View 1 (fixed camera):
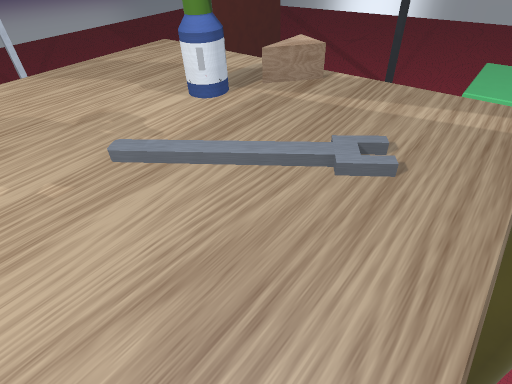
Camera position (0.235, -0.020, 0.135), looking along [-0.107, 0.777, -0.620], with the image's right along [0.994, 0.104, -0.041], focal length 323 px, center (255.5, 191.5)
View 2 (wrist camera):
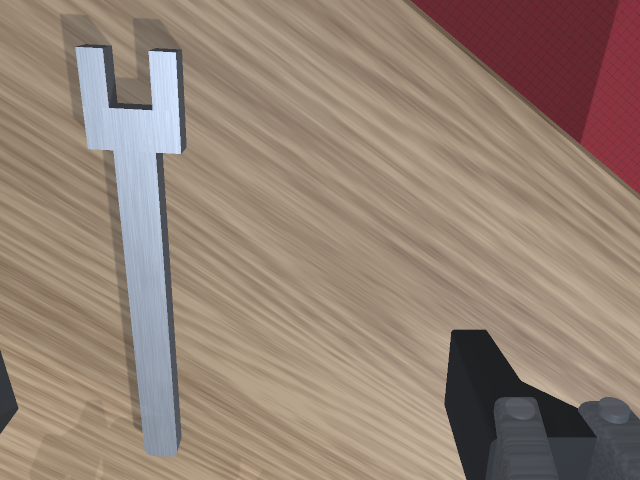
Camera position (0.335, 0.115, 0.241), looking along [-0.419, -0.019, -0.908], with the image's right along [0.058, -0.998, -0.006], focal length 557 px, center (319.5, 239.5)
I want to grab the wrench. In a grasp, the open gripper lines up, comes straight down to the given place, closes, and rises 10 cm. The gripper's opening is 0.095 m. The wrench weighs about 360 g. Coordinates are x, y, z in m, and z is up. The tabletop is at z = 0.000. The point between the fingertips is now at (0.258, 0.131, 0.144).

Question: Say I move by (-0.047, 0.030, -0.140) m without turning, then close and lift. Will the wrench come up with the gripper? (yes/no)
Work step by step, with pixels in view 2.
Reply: Open fingertips: (112, 263) and (310, 261)
Their height above the table: 0.004 m
Way in: clear.
The fingers overlap it by 0.007 m from their tips.
Width at the pads: 0.017 m
Once gripped, the pads press on it head-on.
Weight: about 360 g
Center of mass: (148, 263), 0.001 m horizontally from the middle of where it's gripped
The pads can hold that.
Answer: yes

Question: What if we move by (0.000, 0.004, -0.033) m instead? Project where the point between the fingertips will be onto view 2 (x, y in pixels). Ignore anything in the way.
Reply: (229, 292)

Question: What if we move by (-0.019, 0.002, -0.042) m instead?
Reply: (243, 334)

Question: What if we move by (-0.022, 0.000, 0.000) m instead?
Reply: (227, 449)

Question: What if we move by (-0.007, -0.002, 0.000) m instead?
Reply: (234, 396)

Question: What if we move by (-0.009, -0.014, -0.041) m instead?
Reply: (297, 308)

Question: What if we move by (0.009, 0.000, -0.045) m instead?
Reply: (251, 245)

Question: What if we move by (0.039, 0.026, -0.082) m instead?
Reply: (183, 105)
